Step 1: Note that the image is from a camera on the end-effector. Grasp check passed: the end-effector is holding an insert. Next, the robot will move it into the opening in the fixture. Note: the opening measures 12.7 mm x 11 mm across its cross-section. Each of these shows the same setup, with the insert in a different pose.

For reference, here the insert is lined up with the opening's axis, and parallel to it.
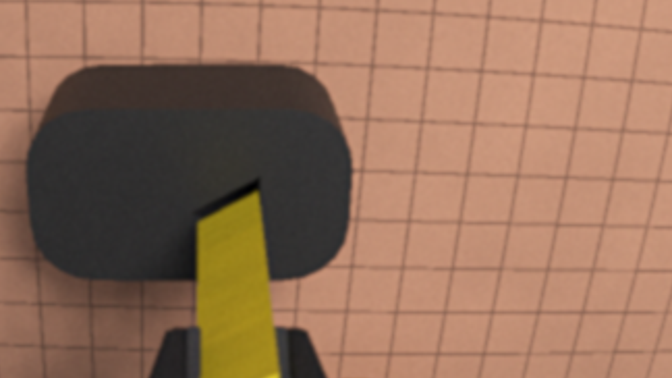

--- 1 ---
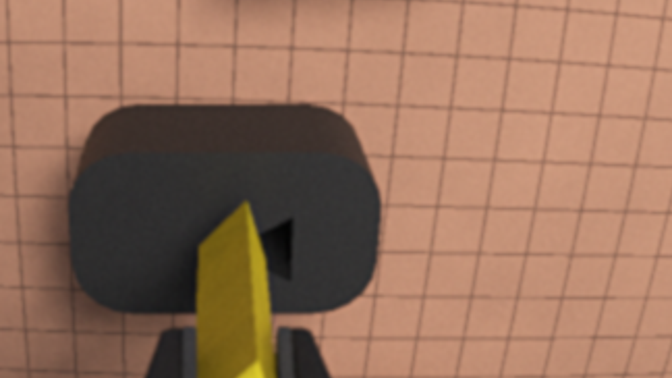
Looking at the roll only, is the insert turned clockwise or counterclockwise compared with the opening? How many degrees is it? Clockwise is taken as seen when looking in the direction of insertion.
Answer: 17 deg counterclockwise

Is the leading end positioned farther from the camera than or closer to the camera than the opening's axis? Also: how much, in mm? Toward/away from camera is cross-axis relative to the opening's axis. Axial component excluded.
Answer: 7.0 mm closer

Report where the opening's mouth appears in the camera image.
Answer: (270, 250)

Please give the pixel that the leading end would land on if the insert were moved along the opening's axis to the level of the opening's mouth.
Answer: (235, 216)

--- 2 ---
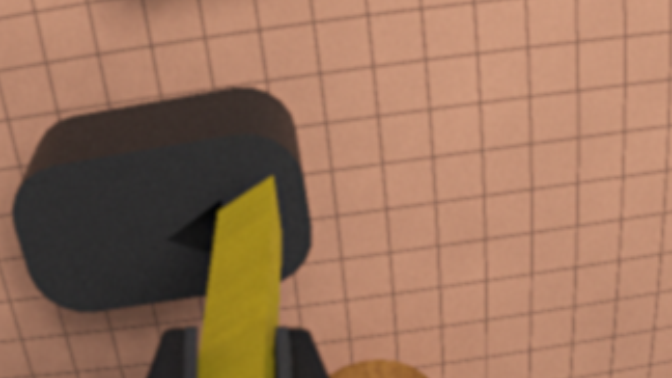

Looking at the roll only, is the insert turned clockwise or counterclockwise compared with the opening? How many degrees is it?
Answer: 2 deg clockwise

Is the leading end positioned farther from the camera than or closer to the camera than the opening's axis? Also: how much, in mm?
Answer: 12.7 mm closer

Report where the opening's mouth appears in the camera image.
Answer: (207, 233)

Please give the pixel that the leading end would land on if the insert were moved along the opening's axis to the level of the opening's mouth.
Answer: (255, 167)

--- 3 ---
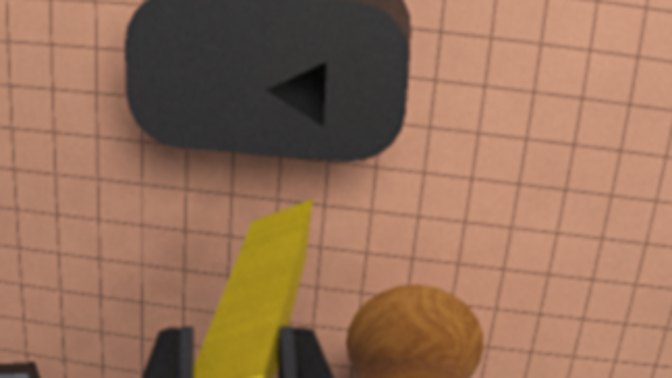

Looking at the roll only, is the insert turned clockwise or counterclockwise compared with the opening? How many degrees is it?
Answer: 3 deg clockwise

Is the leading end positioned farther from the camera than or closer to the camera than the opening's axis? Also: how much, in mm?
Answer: 11.3 mm farther

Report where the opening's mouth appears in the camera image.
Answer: (305, 93)

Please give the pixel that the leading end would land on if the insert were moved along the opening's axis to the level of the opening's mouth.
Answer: (311, 156)

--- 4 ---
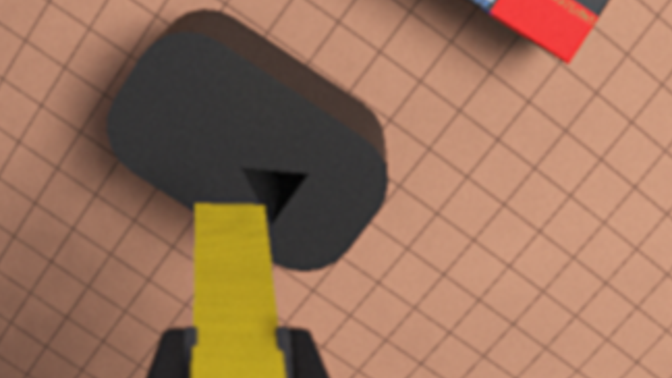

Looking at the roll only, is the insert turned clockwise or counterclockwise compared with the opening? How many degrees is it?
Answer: 0 deg

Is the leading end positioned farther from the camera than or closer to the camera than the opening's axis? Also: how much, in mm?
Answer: 3.2 mm closer

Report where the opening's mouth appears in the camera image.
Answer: (273, 189)

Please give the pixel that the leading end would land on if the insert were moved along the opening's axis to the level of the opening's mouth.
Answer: (247, 164)

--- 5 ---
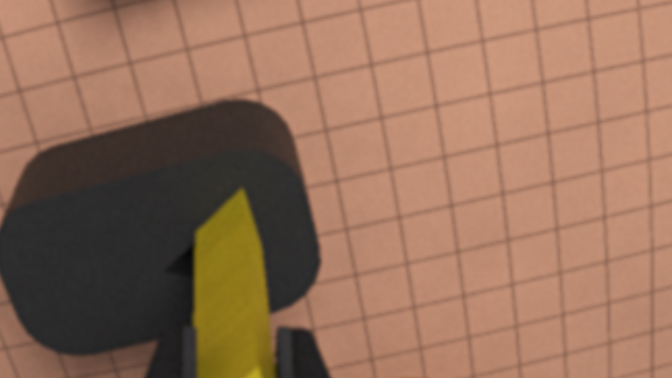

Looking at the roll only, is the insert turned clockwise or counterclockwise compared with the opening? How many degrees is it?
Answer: 2 deg counterclockwise

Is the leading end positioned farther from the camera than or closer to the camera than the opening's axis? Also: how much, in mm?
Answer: 7.2 mm closer

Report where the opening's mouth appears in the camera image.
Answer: (206, 261)

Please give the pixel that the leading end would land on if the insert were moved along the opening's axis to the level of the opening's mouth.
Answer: (233, 220)

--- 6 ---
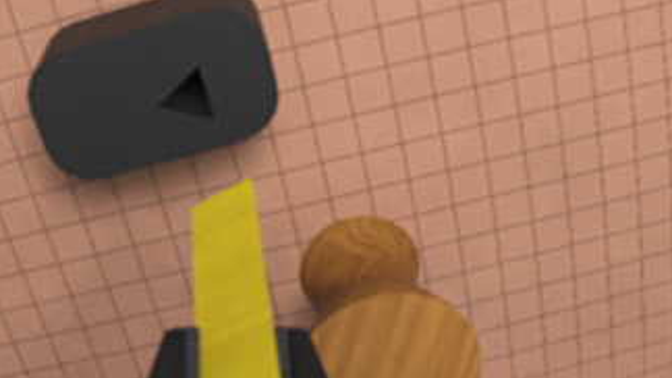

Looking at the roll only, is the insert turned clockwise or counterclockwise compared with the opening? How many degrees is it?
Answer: 17 deg clockwise

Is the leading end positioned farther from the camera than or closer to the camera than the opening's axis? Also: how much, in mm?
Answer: 2.5 mm closer

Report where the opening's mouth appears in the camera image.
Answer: (190, 97)

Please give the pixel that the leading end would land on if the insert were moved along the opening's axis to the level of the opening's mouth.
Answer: (222, 85)
